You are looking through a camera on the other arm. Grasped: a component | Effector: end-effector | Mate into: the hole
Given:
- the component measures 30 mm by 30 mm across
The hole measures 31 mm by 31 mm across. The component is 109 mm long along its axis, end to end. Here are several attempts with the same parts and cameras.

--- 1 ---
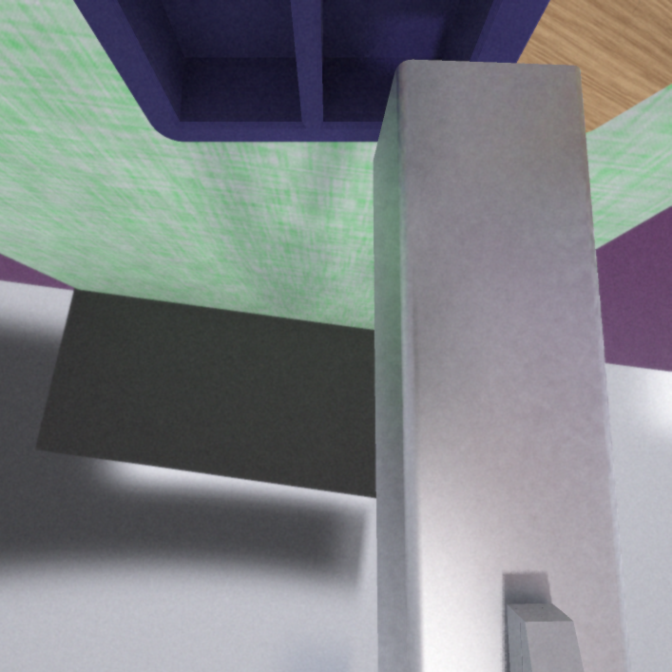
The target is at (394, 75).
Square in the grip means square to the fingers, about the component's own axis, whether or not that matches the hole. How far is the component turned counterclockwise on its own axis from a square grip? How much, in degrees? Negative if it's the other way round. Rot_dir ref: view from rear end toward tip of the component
0

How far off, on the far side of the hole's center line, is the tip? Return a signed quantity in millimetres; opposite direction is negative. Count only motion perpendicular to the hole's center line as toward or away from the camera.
-3

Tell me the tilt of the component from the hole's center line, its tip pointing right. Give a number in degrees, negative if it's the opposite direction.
1

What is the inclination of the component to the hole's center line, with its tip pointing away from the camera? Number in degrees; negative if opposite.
-2

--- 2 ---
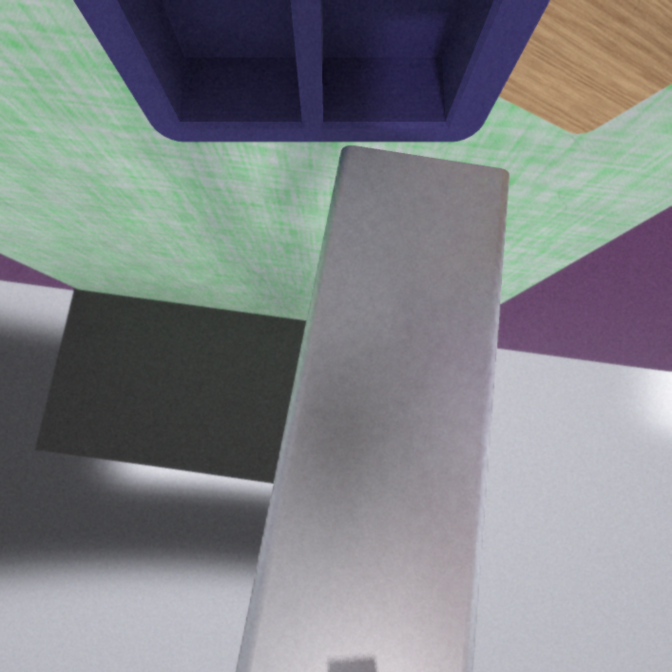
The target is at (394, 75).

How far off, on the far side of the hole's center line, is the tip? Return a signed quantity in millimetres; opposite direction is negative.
2

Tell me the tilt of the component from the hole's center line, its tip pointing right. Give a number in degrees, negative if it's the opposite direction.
9

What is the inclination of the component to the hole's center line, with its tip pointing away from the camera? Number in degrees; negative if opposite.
7
